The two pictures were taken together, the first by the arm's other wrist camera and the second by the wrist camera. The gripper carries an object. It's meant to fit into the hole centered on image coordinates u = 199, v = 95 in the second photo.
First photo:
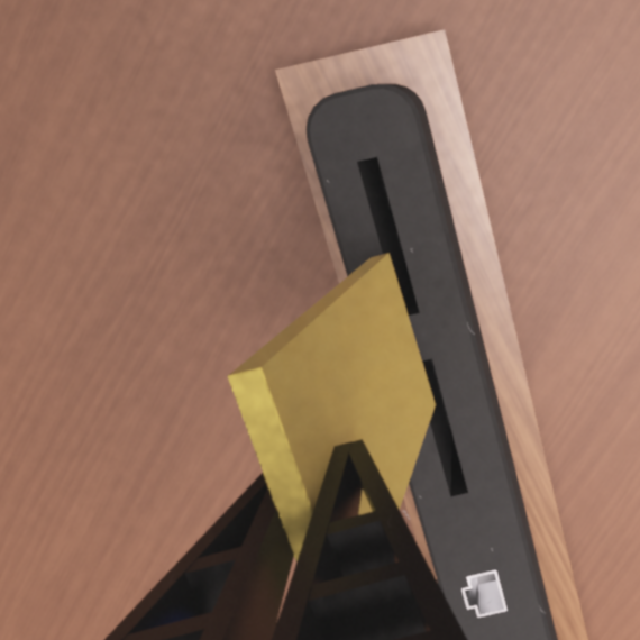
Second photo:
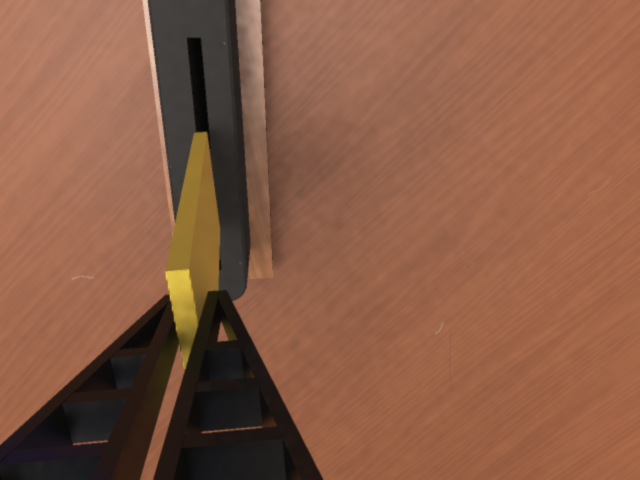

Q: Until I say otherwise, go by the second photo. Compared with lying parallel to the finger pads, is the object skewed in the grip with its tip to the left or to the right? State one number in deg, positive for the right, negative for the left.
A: -4
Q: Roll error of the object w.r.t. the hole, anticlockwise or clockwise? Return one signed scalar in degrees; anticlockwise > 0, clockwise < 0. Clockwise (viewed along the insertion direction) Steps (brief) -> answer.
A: Across its tip, its midline runs from (201, 184) to (213, 183)
Matched to the hole, that would run from (201, 183) to (213, 183)
So it's rolled about 2° anticlockwise
Answer: +2
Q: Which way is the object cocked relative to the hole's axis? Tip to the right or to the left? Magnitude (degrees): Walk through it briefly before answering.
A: Tip at (207, 183)
50 mm back along its center line: (201, 247)
If it were straight, that would be at (187, 238)
The difference has a component of 12.6 px to the right
At about 3.65 px/mm, that's 12.6 / 3.65 = 3.5 mm
Its rear end leans asin(3.5 / 50) = 4° that way, so its tip points to the left
Answer: 4 deg left
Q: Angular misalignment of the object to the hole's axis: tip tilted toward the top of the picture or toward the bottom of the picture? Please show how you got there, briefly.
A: Tip at (207, 183)
50 mm back along its center line: (201, 247)
If it were straight, that would be at (187, 238)
The difference has a component of 9.8 px toward the bottom of the picture
At about 3.3 px/mm, that's 9.8 / 3.3 = 3.0 mm
Its rear end leans asin(3.0 / 50) = 3° that way, so its tip points toward the top of the picture
Answer: Up
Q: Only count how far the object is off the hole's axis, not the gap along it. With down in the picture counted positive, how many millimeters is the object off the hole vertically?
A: 30.0 mm
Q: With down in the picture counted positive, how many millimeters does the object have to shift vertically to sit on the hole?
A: -30.0 mm
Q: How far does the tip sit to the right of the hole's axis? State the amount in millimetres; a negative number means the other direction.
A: +1.6
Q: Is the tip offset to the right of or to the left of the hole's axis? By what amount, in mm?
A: 1.6 mm right
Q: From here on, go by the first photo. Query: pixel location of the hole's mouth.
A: (441, 429)
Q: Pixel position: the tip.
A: (403, 332)
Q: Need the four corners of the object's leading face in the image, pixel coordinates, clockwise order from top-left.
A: (370, 257), (389, 252), (435, 404), (418, 409)
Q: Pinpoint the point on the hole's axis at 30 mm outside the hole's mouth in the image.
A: (438, 481)
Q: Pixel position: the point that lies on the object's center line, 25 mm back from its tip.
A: (386, 361)
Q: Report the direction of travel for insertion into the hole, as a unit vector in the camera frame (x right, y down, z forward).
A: [-0.06, -0.31, 0.95]
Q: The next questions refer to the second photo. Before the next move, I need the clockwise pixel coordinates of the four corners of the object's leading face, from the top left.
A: (194, 132), (206, 131), (220, 229), (208, 231)
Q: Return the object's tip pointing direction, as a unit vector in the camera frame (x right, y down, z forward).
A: [-0.15, -0.44, 0.88]
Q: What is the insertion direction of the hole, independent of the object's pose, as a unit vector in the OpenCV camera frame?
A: [-0.08, -0.39, 0.92]
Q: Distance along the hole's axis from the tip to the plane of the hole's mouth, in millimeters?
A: 9.4 mm
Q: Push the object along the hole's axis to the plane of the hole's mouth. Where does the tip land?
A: (210, 176)
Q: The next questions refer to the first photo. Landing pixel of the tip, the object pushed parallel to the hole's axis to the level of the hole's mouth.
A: (406, 322)
